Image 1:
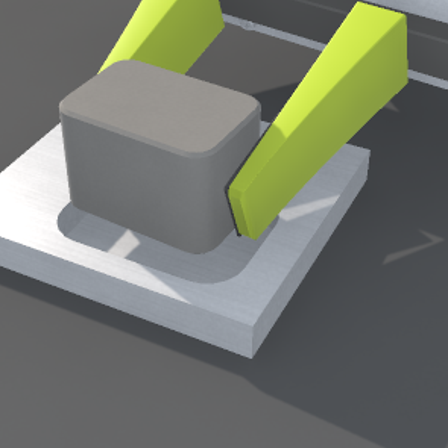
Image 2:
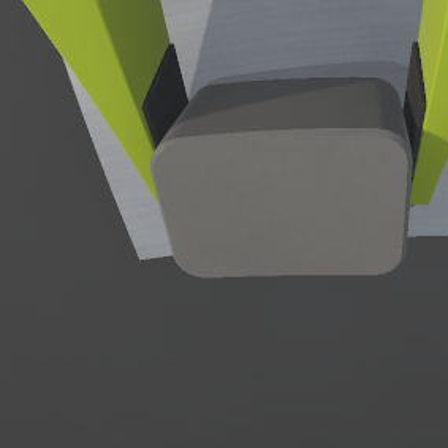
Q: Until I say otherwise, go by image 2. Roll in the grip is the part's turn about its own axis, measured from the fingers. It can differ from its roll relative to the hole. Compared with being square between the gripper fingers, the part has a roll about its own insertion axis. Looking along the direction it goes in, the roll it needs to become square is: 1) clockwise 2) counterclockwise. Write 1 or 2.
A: 1
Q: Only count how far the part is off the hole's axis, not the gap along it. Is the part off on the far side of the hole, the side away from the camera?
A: No
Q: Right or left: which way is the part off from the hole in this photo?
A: It's off to the left.
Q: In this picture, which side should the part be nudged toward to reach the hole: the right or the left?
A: It should be nudged toward the right.
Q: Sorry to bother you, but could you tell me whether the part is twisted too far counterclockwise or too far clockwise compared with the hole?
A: Clockwise
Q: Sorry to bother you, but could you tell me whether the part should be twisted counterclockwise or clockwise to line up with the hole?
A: Counterclockwise
